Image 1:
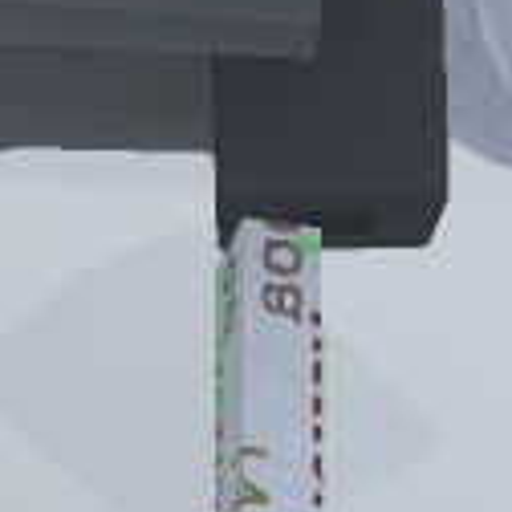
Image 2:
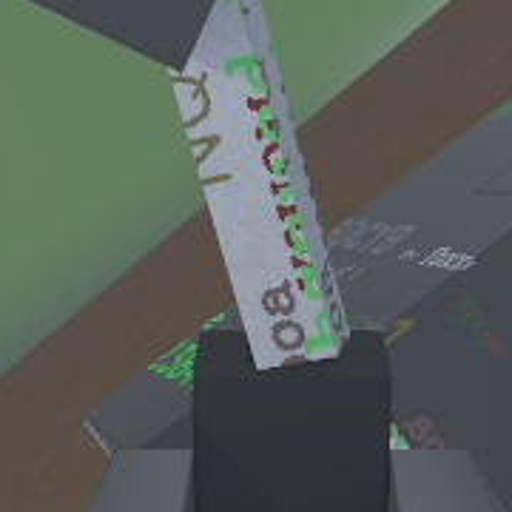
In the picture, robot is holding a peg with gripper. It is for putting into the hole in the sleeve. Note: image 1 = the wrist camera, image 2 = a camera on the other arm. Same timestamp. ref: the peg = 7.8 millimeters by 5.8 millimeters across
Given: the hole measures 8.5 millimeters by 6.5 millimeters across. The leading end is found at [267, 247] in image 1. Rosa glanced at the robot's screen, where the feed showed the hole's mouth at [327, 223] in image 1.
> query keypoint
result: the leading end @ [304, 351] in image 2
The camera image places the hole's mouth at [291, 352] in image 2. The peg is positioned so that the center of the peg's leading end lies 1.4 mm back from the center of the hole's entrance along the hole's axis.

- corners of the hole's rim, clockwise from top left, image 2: [247, 343], [334, 343], [336, 362], [246, 362]

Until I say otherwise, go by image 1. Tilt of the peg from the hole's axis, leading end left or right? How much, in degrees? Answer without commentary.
right, 1°
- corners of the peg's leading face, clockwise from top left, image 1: [244, 217], [320, 228], [290, 274], [216, 265]
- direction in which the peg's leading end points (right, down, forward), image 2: [0.26, 0.90, 0.35]
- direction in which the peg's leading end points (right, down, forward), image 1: [0.00, -0.94, 0.33]

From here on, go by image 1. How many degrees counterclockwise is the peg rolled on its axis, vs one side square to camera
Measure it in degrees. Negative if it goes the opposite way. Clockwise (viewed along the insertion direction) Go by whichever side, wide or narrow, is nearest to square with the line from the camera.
-16
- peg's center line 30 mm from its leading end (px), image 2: [213, 30]

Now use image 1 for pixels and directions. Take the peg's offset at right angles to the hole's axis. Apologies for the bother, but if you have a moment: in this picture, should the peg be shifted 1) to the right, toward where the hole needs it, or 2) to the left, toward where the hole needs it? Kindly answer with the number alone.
1

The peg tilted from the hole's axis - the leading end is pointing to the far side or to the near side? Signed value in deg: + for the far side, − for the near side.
15

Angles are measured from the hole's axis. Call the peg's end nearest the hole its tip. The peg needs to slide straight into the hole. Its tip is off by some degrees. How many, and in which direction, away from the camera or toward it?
15 degrees, away from the camera.
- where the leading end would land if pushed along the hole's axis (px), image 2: [304, 366]

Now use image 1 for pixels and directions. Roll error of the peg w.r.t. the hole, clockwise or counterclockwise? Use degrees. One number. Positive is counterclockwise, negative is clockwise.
-16
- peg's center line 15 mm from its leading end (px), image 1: [268, 435]
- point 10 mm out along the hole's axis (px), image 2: [291, 250]

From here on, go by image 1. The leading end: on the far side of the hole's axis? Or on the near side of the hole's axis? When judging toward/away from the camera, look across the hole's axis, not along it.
far side

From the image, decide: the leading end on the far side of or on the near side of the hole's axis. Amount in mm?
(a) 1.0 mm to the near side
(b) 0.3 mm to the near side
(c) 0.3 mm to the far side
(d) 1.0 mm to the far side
d
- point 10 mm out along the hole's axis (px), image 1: [331, 359]
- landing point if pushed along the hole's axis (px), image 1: [267, 228]

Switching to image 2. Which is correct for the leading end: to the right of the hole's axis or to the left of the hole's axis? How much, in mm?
right, 1.2 mm

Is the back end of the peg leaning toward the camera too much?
Yes

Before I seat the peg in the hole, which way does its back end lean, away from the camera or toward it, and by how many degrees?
Toward the camera, by 2 degrees.

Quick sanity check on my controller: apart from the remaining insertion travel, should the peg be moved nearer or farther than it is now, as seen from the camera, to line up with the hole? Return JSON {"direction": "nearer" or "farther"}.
{"direction": "farther"}

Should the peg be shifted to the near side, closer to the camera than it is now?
No
